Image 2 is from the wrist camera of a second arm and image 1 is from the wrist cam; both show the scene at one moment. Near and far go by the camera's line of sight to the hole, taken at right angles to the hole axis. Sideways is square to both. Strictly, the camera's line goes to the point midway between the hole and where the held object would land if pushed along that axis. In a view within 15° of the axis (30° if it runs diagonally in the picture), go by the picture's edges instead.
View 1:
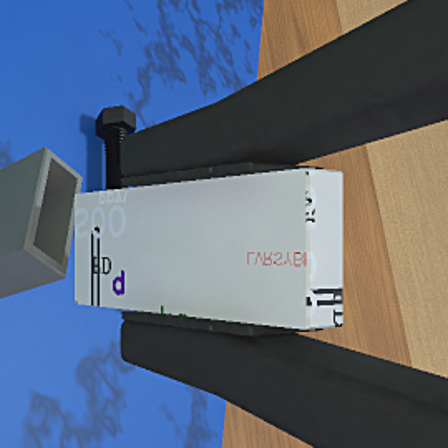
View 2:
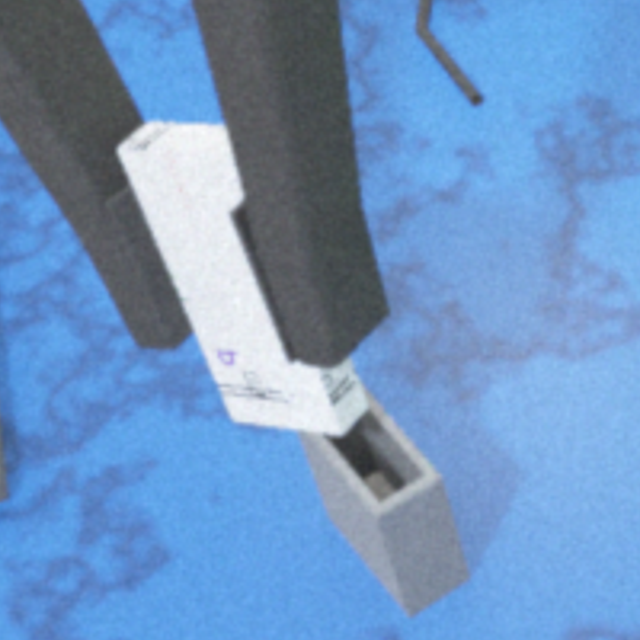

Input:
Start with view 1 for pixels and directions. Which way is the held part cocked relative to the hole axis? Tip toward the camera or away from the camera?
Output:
Away
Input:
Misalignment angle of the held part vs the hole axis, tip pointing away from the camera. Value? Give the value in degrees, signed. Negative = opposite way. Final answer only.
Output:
17.0
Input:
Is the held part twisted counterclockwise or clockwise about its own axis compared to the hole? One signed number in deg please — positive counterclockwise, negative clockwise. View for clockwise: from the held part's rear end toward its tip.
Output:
28.8
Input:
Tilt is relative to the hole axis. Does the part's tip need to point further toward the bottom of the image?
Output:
Yes
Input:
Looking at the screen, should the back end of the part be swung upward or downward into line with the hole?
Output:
upward
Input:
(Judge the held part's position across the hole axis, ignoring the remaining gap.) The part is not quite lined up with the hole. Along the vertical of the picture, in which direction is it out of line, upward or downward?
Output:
Downward
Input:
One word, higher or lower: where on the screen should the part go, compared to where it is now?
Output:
higher
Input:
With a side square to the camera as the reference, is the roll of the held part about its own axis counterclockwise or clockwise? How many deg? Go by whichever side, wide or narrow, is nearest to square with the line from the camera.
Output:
0.0 degrees
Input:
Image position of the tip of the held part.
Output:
(88, 248)
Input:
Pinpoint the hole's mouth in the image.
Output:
(56, 210)
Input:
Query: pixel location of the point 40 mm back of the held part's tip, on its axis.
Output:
(298, 248)
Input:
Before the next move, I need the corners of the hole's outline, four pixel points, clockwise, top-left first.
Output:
(51, 157), (77, 178), (62, 265), (33, 245)
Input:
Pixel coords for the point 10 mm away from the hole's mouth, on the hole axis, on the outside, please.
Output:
(100, 192)
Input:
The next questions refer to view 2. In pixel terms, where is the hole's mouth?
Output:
(364, 443)
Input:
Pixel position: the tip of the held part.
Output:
(301, 415)
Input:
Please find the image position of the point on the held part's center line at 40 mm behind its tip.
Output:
(200, 162)
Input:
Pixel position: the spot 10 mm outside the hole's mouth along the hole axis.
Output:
(350, 400)
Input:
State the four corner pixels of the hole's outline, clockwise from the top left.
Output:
(305, 413), (350, 386), (425, 474), (379, 503)
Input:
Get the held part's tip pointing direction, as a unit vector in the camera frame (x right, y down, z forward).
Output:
[0.19, 0.80, 0.58]
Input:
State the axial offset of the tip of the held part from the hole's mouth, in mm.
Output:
4.2 mm
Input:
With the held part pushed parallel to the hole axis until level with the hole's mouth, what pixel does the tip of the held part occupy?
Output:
(307, 433)
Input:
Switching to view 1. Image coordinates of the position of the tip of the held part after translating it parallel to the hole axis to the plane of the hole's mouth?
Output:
(70, 255)
